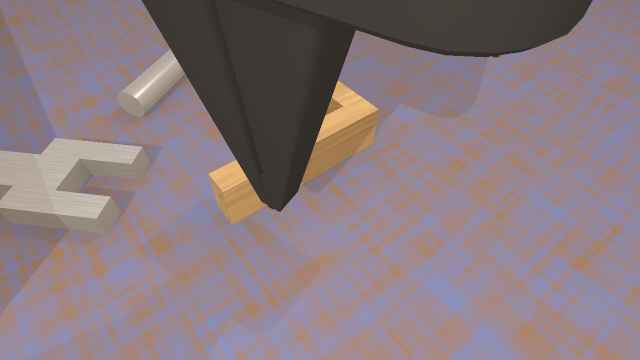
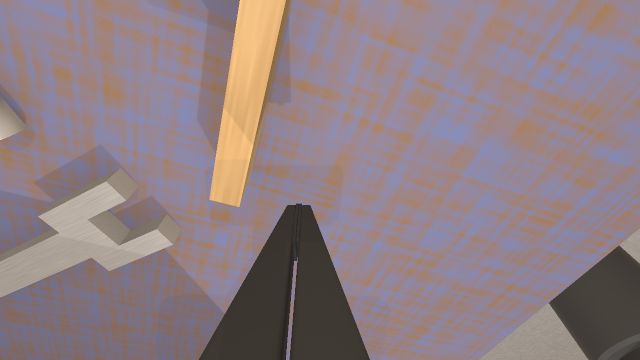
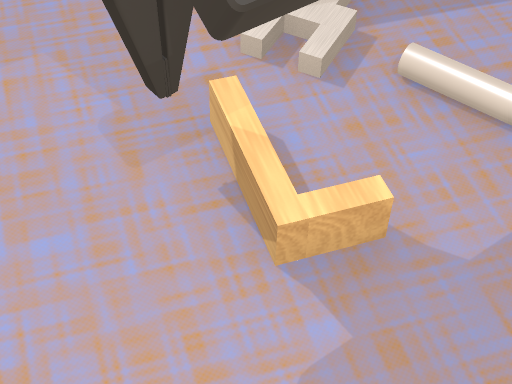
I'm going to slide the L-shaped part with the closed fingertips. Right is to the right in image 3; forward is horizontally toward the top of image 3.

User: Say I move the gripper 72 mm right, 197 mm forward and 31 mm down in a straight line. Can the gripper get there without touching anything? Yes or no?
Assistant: Yes
